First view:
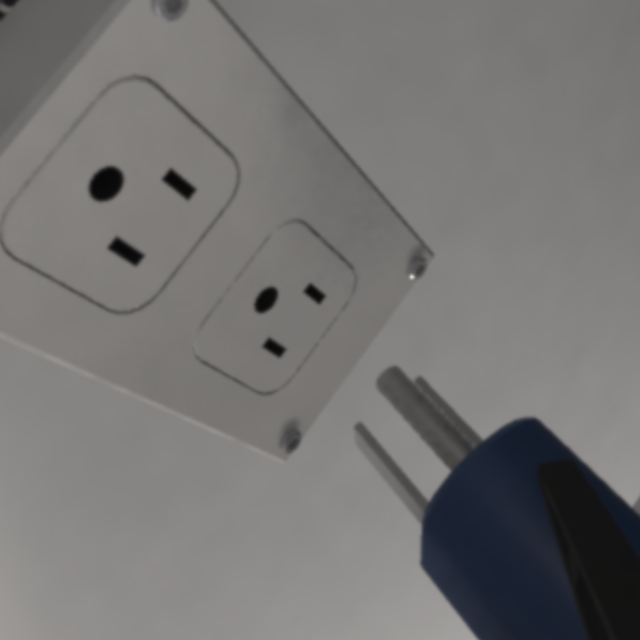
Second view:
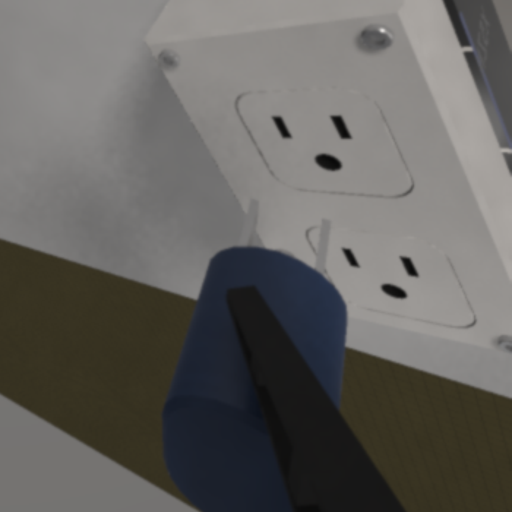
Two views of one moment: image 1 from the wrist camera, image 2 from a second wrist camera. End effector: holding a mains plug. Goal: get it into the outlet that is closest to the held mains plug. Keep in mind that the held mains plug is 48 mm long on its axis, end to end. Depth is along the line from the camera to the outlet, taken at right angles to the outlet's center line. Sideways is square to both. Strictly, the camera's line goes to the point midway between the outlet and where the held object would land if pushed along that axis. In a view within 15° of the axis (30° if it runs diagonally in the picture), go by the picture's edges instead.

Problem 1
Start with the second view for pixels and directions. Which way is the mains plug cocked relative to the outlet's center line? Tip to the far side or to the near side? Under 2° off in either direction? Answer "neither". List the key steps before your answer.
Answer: If it were straight, the mains plug would be seen about 57° from end-on
It's seen about 48° from end-on
Its tail end leans 57 - 48 = 9° to the near side, so its tip points to the far side
Answer: far side

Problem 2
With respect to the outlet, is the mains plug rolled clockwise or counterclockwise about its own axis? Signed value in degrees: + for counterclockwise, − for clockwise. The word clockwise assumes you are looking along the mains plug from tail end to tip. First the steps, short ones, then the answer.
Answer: Across its tip, its midline runs from (249, 225) to (326, 248)
Matched to the outlet, that would run from (251, 235) to (324, 237)
So it's rolled about 23° clockwise
Answer: -23

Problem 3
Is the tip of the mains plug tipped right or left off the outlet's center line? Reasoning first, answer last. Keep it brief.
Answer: Tip at (286, 236)
30 mm back along its center line: (259, 369)
If it were straight, that would be at (242, 374)
The difference has a component of 15.4 px right
At about 7.0 px/mm, that's 15.4 / 7.0 = 2.2 mm
Its tail end leans asin(2.2 / 30) = 4° that way, so its tip points left
Answer: left
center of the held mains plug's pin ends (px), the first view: (386, 393)
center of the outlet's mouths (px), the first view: (281, 311)
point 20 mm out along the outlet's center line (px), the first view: (358, 376)
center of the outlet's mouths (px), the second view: (318, 143)
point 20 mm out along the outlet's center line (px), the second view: (296, 212)
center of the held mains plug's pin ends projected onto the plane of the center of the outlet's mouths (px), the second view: (316, 146)
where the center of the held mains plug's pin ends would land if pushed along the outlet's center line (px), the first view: (282, 306)

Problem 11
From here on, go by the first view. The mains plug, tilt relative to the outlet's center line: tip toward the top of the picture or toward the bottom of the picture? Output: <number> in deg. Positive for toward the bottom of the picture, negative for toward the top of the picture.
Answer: -8

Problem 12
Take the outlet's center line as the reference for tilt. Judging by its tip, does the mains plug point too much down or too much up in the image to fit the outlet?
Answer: up

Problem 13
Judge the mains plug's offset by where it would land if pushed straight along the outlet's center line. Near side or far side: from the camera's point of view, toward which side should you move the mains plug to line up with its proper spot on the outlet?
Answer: Far side

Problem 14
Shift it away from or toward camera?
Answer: Away
